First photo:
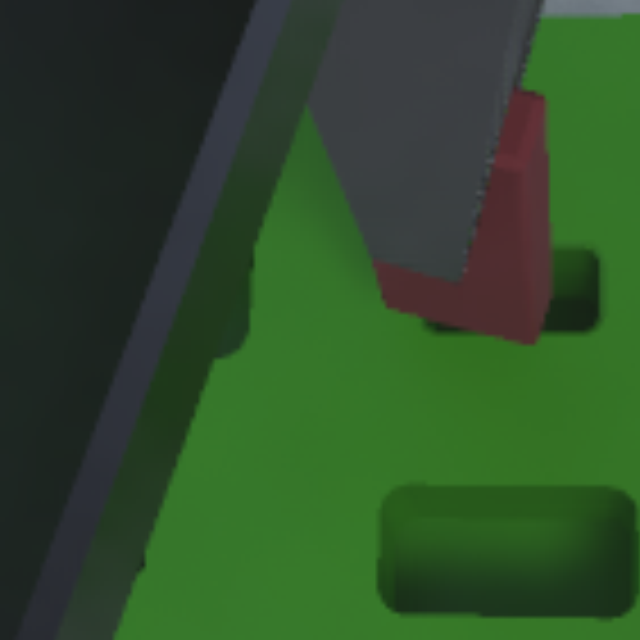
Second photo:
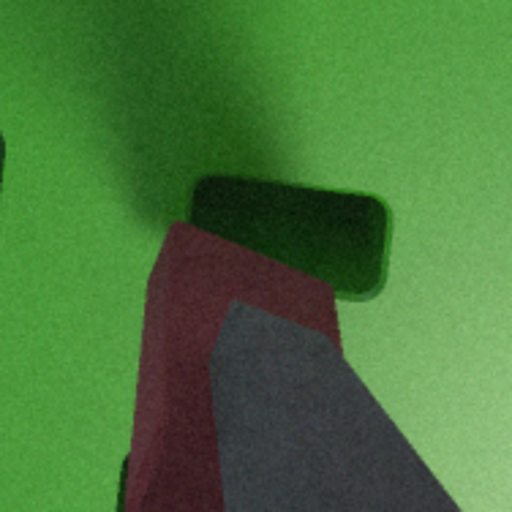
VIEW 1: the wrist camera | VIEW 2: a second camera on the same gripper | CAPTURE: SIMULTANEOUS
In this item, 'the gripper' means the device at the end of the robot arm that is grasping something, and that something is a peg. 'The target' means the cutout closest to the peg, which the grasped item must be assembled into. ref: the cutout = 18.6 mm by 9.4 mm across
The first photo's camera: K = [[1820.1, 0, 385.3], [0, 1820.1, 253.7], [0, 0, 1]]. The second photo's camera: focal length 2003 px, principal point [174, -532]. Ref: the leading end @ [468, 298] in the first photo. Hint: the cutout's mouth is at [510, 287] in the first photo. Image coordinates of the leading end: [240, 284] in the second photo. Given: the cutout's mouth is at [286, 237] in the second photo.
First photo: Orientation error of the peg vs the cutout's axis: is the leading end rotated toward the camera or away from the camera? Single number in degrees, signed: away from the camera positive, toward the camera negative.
-2

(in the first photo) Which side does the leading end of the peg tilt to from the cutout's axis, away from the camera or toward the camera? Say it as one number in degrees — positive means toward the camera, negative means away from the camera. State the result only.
2

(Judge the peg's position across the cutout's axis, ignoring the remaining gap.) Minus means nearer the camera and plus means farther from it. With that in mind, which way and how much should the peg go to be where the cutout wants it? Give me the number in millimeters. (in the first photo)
+2 mm

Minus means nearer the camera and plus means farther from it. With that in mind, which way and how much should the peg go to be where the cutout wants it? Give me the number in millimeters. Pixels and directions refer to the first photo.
+2 mm

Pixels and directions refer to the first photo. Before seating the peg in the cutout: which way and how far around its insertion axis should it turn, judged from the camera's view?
counterclockwise 15°

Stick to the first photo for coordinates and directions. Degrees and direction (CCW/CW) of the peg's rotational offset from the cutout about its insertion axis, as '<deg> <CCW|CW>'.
15 CW

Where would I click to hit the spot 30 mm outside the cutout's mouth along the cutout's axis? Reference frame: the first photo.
[499, 182]

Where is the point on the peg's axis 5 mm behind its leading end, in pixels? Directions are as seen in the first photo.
[465, 281]

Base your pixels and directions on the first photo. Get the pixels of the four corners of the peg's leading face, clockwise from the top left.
[407, 257], [544, 292], [529, 340], [392, 304]

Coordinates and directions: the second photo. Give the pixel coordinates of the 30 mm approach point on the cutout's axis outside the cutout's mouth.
[296, 381]

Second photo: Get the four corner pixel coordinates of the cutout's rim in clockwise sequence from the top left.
[195, 175], [390, 200], [378, 299], [183, 273]

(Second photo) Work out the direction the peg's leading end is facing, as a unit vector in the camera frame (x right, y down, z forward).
[0.02, 0.04, 1.00]

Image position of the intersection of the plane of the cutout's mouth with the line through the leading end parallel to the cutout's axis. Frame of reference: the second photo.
[240, 261]

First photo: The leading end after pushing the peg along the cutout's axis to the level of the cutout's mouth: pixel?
[471, 313]
